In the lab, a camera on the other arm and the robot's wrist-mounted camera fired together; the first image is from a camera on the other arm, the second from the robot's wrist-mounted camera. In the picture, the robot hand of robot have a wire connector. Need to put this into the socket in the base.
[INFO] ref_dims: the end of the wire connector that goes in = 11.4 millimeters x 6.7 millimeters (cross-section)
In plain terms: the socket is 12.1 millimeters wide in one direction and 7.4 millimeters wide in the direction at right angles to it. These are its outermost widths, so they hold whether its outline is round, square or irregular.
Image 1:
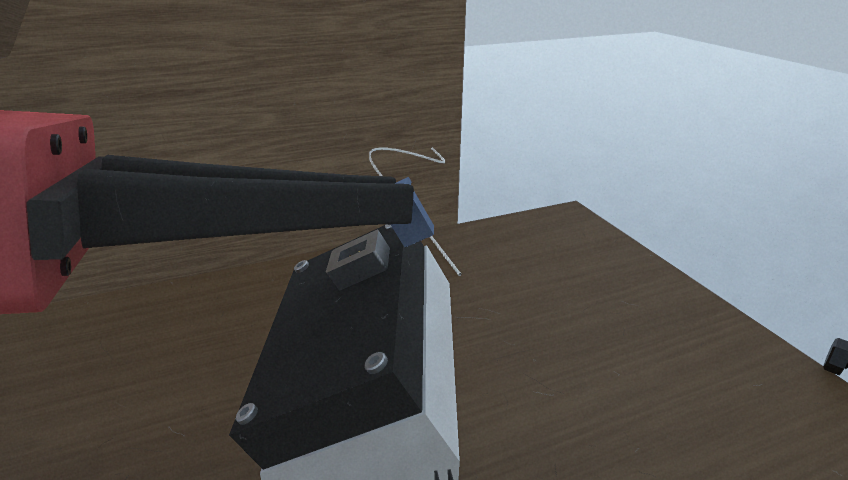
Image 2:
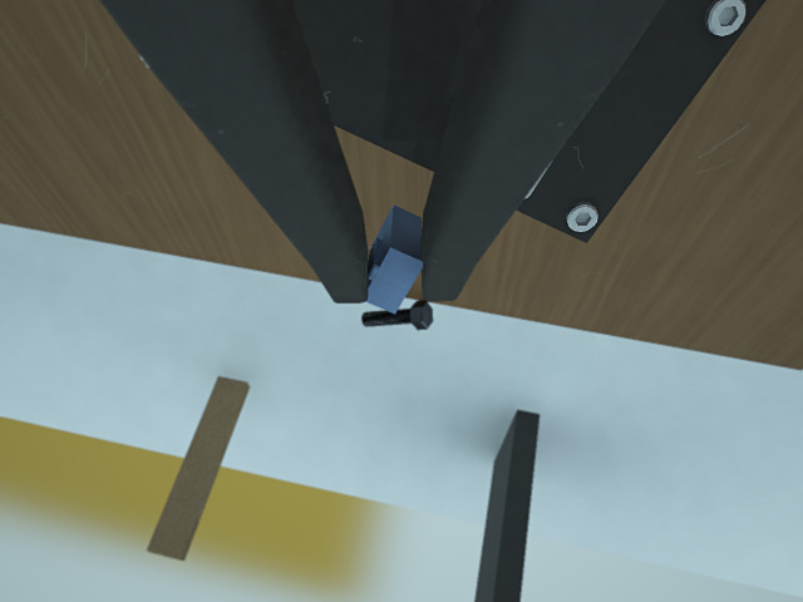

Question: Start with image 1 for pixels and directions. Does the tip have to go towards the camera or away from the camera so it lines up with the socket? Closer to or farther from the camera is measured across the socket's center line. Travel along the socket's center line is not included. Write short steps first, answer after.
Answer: Image 1: tip at (419, 236), socket at (352, 250)
Image 2: tip at (395, 231), socket at (519, 137)
Let g be the gap along the axis, d the offset away from image 1's camera, and s the offset to the right in image 1
s ≈ 23.5 mm
In image 1 it looks -9.1 mm out along the axis: 0.92 g + 0.39 d - 0.02 s = -9.1
In image 2 it looks -31.7 mm across the axis (right is positive): 0.82 d - 0.58 s = -31.7
Solving: g = 0.0 mm, d = -22.0 mm
Answer: Away
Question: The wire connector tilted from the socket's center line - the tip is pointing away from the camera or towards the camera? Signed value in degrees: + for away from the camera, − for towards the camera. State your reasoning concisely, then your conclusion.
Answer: If it were straight, the wire connector would be seen about 64° from end-on
It's seen about 64° from end-on
Its tail end leans 64 - 64 = 0°
Answer: 0
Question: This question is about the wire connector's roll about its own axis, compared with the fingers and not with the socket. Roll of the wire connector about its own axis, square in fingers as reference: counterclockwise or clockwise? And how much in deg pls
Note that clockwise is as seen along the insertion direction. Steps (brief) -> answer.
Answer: Across its tip, its midline runs from (405, 243) to (434, 230)
Square in the fingers, that would run from (406, 246) to (432, 227)
So it's rolled about 27° clockwise
Answer: 27° clockwise
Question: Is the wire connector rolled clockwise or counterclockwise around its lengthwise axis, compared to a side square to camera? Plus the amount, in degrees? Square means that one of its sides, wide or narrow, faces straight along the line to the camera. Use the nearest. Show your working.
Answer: Across its tip, its midline runs from (405, 243) to (434, 230)
Square to the camera, that would run from (405, 245) to (433, 228)
So it's rolled about 16° clockwise
Answer: 16° clockwise
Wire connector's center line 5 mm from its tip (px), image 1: (413, 225)
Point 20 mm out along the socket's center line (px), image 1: (324, 209)
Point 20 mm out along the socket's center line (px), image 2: (536, 175)
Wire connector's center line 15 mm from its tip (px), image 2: (393, 266)
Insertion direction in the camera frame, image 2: [0.02, -0.55, 0.83]
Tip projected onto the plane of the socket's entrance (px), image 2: (395, 231)
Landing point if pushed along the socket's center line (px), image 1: (419, 237)
